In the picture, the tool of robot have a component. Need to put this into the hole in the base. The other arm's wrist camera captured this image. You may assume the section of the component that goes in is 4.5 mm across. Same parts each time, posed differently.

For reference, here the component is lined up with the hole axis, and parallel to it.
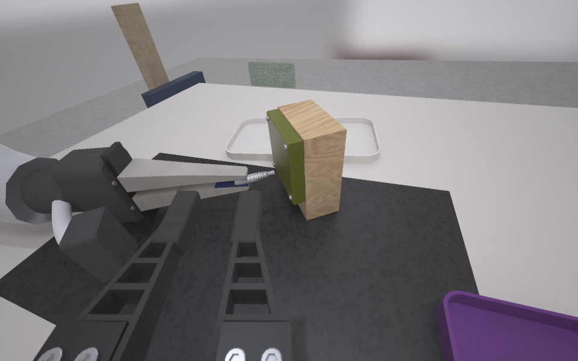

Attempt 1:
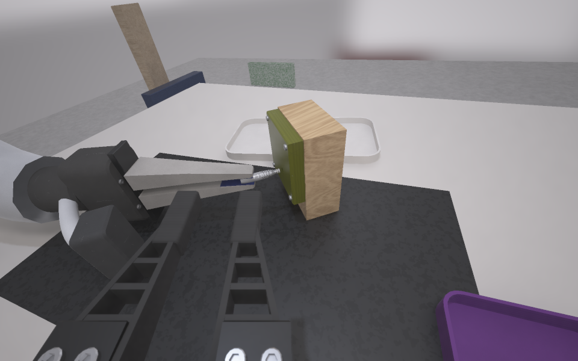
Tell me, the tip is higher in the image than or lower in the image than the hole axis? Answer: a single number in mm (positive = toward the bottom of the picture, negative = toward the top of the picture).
-0.1
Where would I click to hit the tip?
(279, 170)
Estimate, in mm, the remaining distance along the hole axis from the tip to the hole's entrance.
3.0 mm

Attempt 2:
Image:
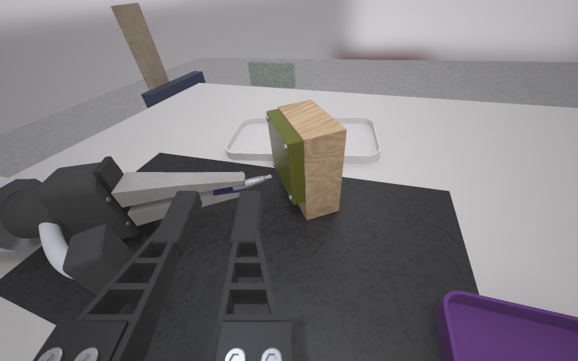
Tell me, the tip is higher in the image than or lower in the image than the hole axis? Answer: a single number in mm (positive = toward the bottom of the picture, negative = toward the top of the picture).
+3.3
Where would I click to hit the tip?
(271, 176)
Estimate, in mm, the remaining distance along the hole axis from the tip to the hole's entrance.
12.3 mm
